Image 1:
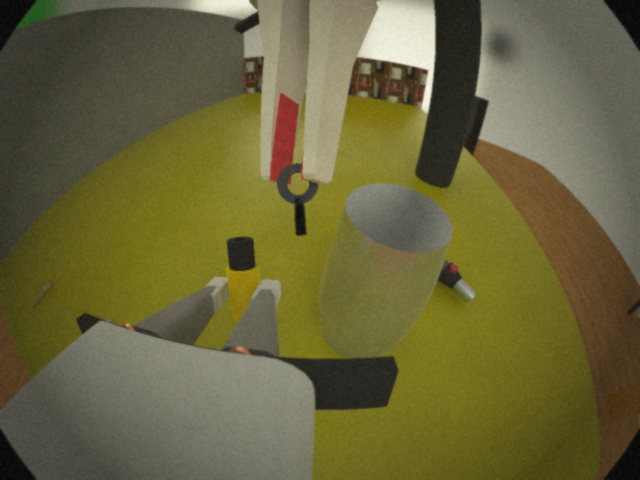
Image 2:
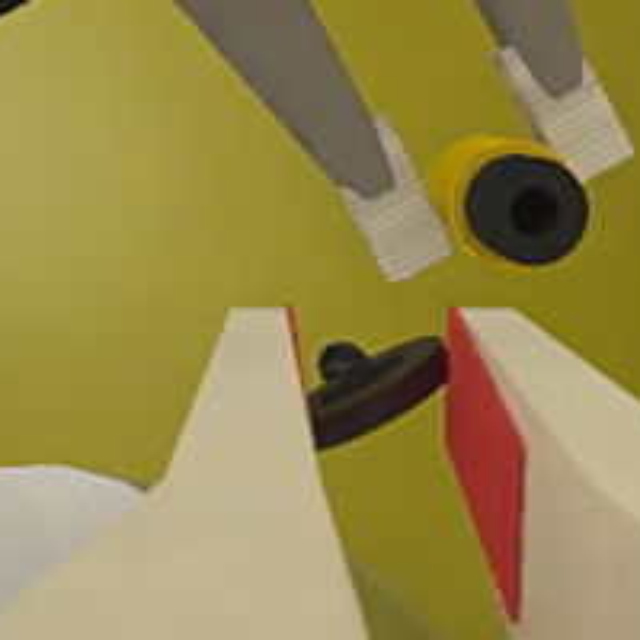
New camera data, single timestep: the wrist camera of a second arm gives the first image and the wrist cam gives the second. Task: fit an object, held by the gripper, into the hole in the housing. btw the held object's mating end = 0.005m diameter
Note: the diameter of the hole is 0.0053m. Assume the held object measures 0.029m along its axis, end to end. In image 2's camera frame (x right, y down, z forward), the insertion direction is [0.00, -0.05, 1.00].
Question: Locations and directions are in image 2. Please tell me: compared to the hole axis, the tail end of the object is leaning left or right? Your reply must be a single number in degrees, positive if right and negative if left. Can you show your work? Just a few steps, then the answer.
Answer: Tip at (341, 364)
20 mm back along its center line: (367, 392)
If it were straight, that would be at (355, 396)
The difference has a component of 12.2 px right
At about 10.88 px/mm, that's 12.2 / 10.88 = 1.1 mm
Its tail end leans asin(1.1 / 20) = 3° that way, so its tip points left
Answer: 3
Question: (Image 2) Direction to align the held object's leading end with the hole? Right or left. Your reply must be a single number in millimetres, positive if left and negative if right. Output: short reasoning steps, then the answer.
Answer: Tip at (341, 364), hole at (534, 212)
Gap along the axis ≈ 1.2 mm
Pushed straight in, it lands at (340, 362)
Its miss has a component of 193.1 px left
Scale that way ≈ 9.65 px/mm
Offset = 193.1 / 9.65 = 20.0 mm
Answer: -20.0
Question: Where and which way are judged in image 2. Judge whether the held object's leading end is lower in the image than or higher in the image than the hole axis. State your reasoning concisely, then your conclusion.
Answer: Tip at (341, 364), hole at (534, 212)
Gap along the axis ≈ 1.2 mm
Pushed straight in, it lands at (340, 362)
Its miss has a component of 150.7 px down in the image
Scale that way ≈ 9.61 px/mm
Offset = 150.7 / 9.61 = 15.7 mm
Answer: Lower
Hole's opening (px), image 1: (239, 239)
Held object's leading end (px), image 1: (301, 234)
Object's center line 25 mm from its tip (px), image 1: (297, 173)
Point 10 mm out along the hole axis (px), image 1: (238, 215)
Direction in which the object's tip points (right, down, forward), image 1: [0.05, 0.97, 0.22]
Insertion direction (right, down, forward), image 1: [-0.01, 0.97, 0.23]
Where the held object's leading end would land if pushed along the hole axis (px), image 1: (301, 237)
